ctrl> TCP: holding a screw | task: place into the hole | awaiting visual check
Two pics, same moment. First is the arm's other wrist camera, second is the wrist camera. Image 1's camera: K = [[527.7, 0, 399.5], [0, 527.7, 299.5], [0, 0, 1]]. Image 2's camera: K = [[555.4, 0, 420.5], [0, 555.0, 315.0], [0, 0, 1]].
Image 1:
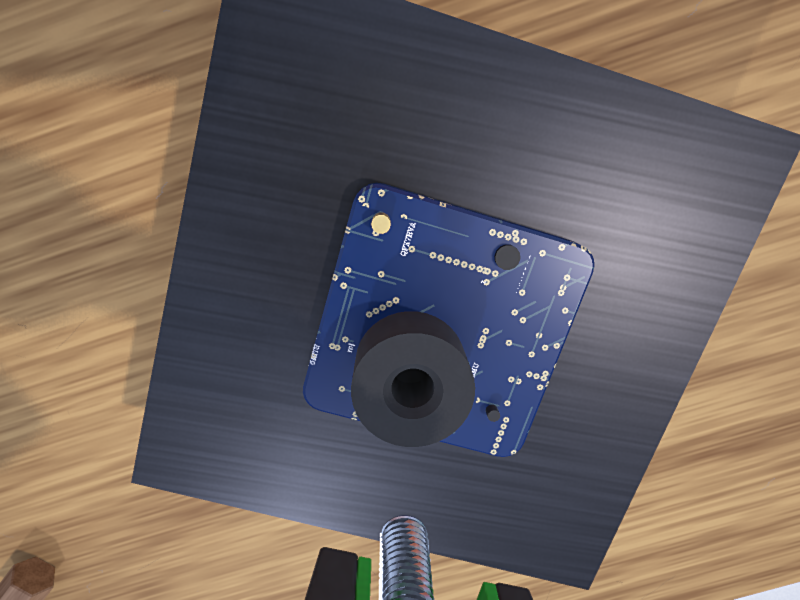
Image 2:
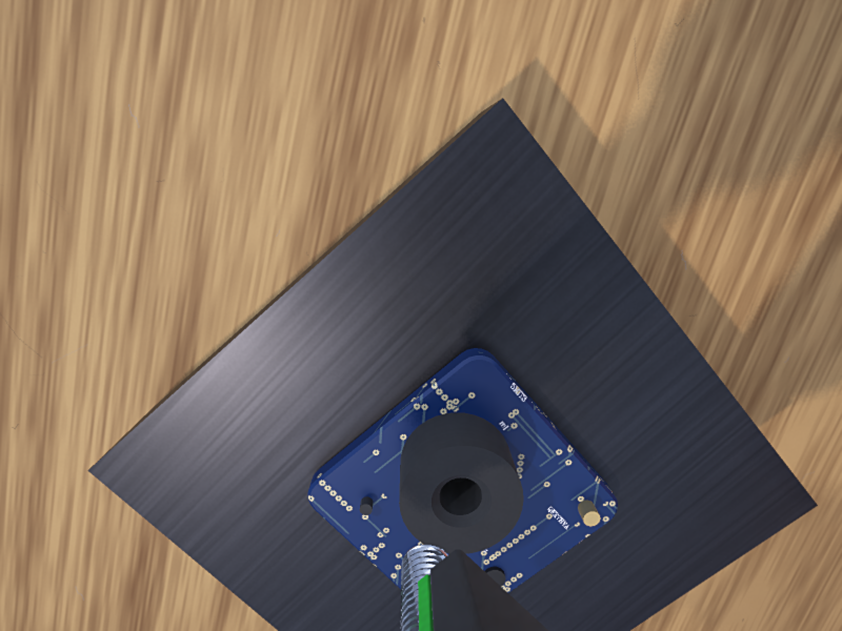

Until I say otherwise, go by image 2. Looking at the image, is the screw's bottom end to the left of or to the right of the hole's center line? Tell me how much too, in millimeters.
7.7 mm left
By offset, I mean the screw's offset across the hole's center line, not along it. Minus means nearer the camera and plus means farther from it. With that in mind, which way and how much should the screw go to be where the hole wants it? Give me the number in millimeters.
+9.6 mm
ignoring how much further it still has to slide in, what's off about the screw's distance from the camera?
it's too close
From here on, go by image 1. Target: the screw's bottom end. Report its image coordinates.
x=404, y=533
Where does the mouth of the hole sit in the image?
x=413, y=392
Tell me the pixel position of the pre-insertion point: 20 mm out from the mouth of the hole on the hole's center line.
x=418, y=440
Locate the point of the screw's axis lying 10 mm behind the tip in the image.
x=405, y=580
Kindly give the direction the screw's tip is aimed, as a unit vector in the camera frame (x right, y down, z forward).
[-0.02, -0.27, 0.96]
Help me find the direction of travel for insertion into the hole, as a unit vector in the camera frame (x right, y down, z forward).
[-0.02, -0.27, 0.96]
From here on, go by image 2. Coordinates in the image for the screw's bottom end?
x=425, y=563
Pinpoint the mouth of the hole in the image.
x=461, y=501
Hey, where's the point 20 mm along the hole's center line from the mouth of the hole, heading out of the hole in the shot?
x=471, y=567
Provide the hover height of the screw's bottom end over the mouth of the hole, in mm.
29.4
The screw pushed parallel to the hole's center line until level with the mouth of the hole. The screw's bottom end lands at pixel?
x=421, y=465
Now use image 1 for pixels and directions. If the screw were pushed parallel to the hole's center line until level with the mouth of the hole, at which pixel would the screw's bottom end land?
x=400, y=441
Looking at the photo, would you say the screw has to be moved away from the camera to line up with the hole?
No
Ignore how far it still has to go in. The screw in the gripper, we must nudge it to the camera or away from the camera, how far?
To the camera, 11.7 mm.
